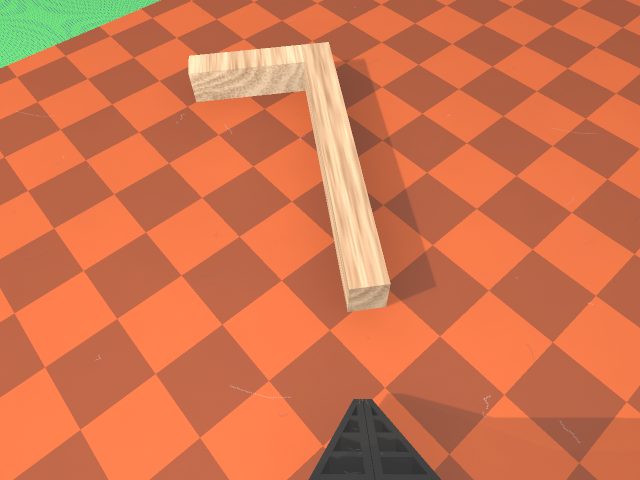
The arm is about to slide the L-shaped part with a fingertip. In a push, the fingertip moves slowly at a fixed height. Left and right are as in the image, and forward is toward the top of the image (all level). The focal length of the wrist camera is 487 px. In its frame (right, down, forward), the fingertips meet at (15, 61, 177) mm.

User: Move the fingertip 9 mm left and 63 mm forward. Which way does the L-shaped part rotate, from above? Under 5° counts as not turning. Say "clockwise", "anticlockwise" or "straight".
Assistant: straight
